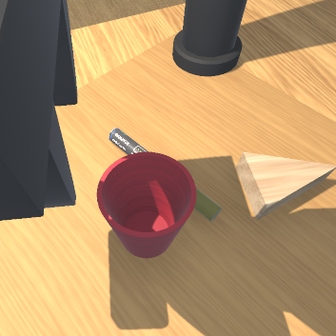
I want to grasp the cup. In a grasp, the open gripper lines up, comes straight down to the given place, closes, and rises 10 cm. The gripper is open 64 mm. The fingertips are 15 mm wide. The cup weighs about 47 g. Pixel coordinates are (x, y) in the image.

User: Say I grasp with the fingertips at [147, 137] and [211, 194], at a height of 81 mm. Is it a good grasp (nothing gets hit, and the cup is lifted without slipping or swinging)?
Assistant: No
